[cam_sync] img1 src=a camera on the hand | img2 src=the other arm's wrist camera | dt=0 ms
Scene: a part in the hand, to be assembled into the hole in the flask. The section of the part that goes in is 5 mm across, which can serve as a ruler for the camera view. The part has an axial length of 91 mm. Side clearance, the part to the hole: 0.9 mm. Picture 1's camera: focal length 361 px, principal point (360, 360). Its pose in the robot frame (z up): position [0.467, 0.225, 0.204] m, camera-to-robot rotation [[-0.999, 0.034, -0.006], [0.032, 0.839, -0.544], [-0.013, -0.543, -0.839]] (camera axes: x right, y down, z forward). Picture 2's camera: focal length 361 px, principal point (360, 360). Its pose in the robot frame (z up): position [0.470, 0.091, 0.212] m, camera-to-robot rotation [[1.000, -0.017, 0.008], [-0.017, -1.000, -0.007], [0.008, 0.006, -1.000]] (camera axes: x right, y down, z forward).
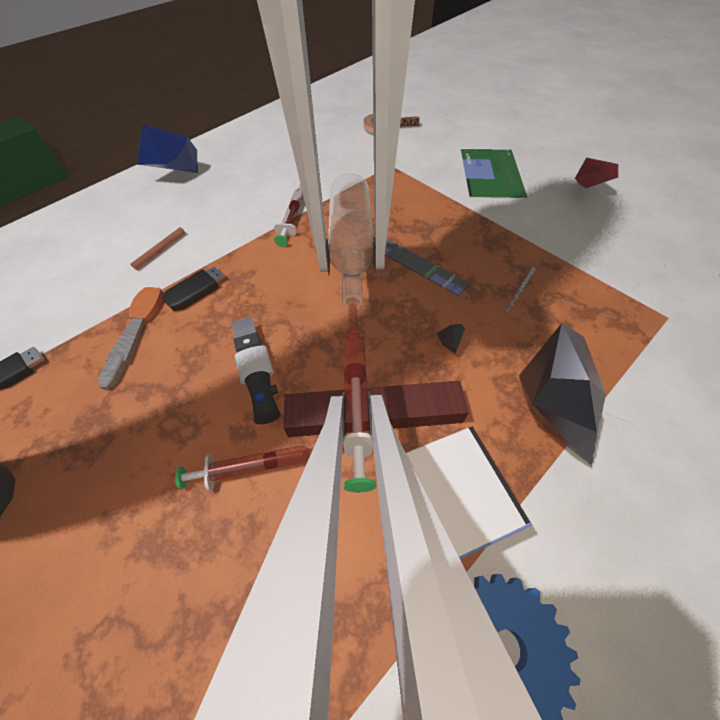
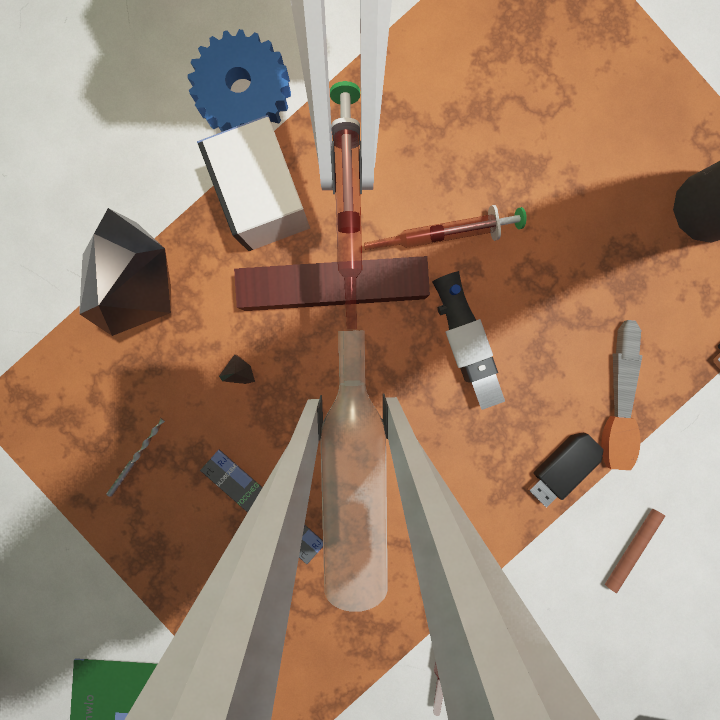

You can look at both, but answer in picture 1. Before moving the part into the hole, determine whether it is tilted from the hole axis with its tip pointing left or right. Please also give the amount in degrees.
left, 1°

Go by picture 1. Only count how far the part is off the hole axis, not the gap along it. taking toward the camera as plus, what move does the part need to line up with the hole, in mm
+2.4 mm

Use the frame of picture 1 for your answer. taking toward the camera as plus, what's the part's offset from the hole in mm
-2.4 mm

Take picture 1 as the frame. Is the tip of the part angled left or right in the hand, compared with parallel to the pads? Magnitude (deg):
left, 1°
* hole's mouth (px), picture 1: (352, 302)
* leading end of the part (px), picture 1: (352, 306)
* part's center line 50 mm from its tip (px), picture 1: (355, 390)
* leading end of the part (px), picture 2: (351, 329)
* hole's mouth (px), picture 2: (351, 330)
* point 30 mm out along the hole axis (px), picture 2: (350, 253)
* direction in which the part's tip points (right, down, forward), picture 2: [0.03, 1.00, 0.08]
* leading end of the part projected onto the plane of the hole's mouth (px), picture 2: (351, 330)
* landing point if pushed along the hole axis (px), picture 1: (352, 305)

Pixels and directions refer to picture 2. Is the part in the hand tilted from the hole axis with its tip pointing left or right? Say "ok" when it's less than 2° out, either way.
ok

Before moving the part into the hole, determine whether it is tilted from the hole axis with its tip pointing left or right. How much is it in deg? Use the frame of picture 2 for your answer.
right, 1°
